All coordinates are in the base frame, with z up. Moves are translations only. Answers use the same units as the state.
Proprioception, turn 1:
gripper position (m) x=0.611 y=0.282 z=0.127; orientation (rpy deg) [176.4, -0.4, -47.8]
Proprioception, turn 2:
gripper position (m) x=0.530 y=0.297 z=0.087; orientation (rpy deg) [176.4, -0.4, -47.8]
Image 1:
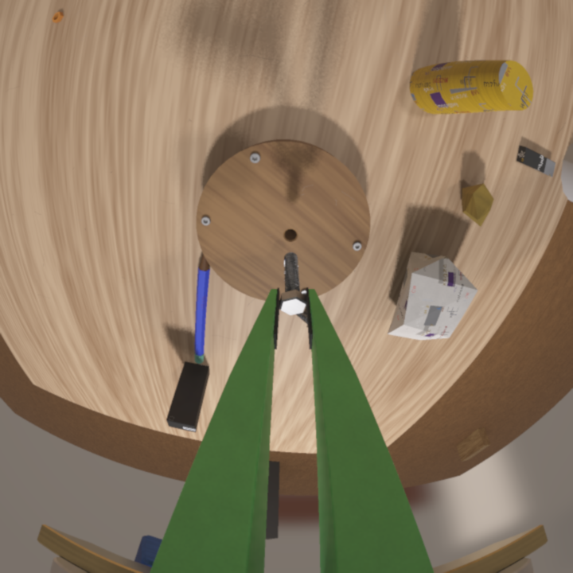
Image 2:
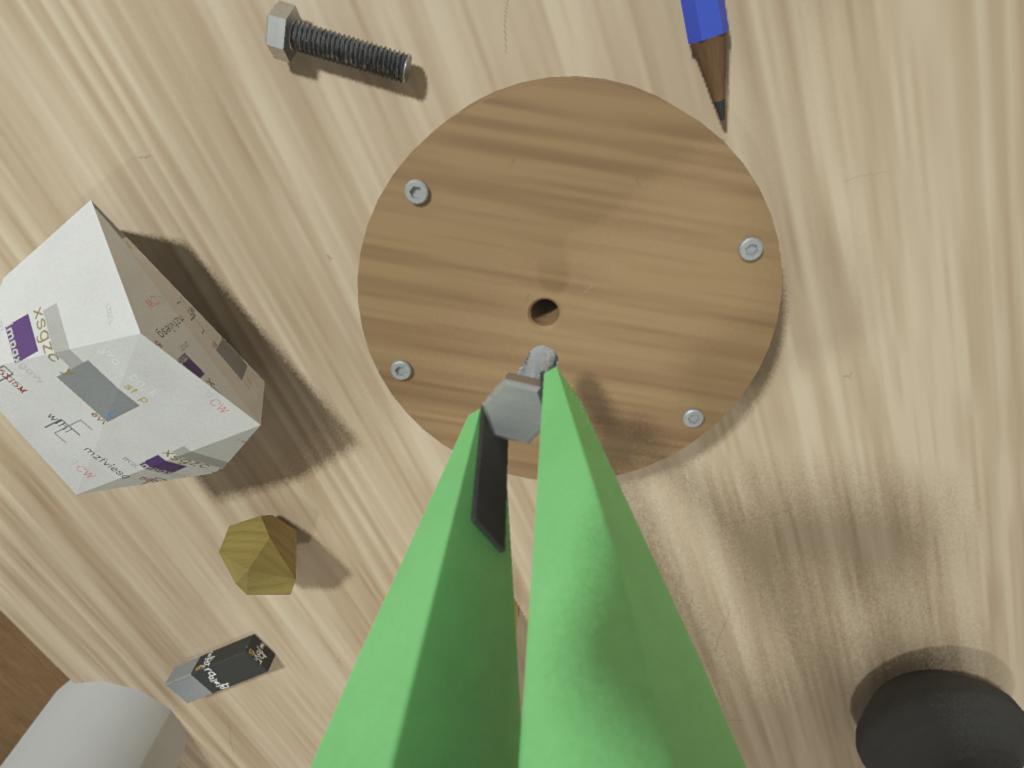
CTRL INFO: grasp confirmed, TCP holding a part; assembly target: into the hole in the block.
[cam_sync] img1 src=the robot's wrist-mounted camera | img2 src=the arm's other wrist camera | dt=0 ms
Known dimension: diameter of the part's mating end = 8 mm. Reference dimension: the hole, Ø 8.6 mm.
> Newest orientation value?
[176.4, -0.4, -47.8]
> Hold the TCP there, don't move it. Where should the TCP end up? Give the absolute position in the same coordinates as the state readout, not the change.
x=0.530 y=0.297 z=0.087
